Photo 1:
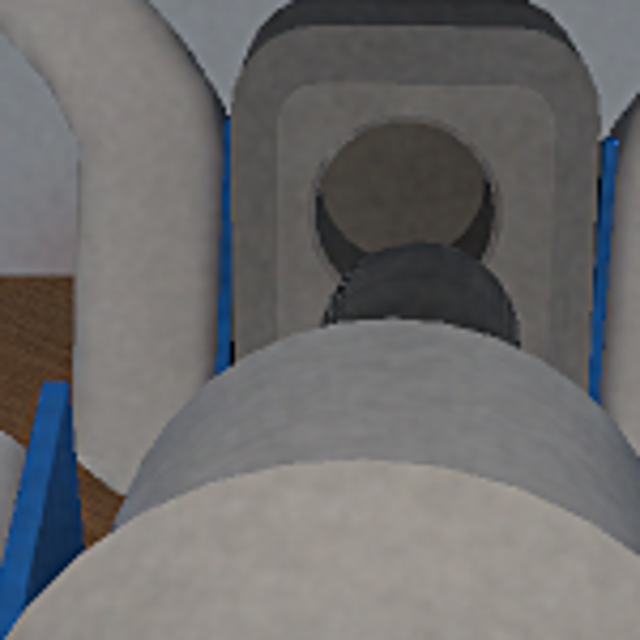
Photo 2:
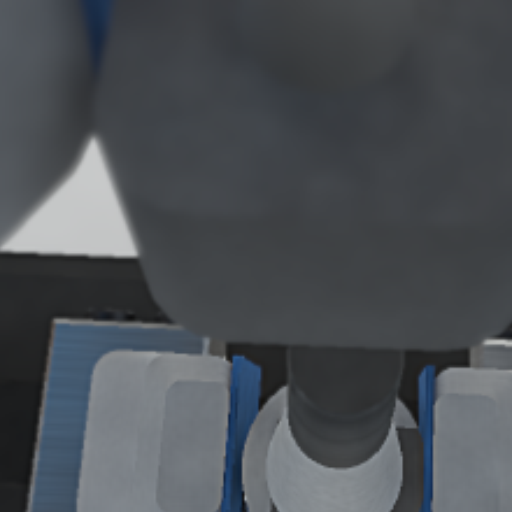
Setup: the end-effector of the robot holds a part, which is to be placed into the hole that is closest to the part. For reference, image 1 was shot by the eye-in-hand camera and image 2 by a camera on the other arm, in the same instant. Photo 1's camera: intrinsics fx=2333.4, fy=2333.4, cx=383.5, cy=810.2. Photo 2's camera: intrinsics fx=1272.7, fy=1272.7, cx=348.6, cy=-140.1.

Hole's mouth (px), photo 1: x=404, y=215
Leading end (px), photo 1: x=420, y=339
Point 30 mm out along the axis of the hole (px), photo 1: x=414, y=374
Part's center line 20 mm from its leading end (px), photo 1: x=403, y=497
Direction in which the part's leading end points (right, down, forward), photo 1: [0.04, -0.42, 0.90]
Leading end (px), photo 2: x=345, y=354
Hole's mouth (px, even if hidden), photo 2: x=333, y=186
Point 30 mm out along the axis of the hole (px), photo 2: x=342, y=374
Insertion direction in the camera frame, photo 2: [-0.01, -0.62, -0.78]
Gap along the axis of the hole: 25 mm
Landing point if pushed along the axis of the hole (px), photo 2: x=340, y=189
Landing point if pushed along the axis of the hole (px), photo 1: x=411, y=212
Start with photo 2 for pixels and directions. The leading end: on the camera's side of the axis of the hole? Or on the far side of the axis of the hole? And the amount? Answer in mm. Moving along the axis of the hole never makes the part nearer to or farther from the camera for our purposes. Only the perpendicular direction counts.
0 mm
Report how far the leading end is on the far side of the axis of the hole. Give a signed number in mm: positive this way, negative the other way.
0
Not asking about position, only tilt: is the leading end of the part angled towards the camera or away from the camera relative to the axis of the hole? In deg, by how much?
0.2° towards
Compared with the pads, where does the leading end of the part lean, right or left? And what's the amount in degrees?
2.5° right
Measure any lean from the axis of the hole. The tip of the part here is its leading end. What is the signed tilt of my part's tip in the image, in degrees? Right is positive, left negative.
2.5°
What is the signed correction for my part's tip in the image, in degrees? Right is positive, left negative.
-2.5°
